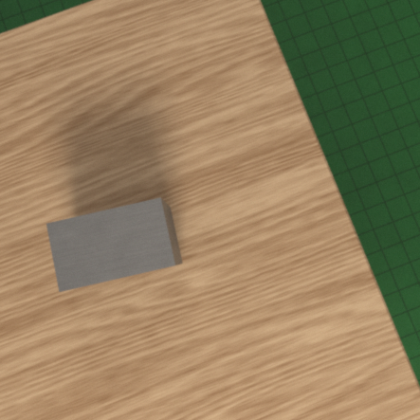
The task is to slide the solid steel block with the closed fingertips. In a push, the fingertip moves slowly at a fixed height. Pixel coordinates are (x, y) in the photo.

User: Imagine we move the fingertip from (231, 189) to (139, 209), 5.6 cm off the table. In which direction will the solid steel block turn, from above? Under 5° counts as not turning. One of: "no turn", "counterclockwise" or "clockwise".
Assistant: counterclockwise

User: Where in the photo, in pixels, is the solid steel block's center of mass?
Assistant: (120, 245)
